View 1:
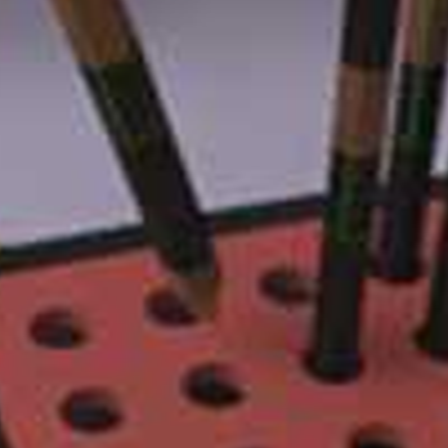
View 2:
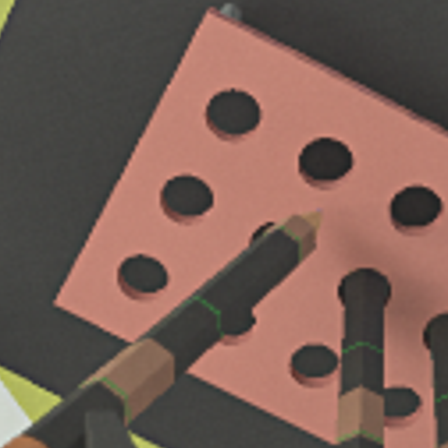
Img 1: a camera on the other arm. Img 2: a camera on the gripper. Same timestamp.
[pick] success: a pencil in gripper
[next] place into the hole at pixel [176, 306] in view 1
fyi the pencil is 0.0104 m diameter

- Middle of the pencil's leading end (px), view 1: [215, 328]
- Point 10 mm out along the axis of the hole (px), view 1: [178, 267]
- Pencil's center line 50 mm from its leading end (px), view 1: [151, 161]
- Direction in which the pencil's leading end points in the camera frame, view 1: [0.27, 0.48, 0.84]
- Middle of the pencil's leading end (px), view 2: [322, 211]
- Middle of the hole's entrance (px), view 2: [326, 164]
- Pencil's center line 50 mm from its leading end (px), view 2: [223, 300]
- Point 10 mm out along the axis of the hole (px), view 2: [324, 180]
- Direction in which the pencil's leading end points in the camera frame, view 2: [0.57, -0.28, 0.77]
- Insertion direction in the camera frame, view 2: [0.26, -0.33, 0.91]
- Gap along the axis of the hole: 1.7 mm
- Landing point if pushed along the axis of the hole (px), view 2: [322, 208]
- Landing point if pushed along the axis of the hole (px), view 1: [215, 334]

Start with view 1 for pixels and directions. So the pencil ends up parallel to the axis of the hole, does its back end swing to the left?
No

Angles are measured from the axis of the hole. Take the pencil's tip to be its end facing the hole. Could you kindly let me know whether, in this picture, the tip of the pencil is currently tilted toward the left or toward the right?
The tip is tilted toward the right.

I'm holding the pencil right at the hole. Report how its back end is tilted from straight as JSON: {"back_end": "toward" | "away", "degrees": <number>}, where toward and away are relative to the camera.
{"back_end": "toward", "degrees": 14}

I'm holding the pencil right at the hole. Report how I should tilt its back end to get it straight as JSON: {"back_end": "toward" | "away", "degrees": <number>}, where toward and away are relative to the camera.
{"back_end": "away", "degrees": 14}

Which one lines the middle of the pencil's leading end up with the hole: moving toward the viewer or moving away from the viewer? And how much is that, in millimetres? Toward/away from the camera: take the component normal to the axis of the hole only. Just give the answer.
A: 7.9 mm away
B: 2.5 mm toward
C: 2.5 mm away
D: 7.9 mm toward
A

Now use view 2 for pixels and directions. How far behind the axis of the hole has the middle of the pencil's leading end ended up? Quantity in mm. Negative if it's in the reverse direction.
11.0
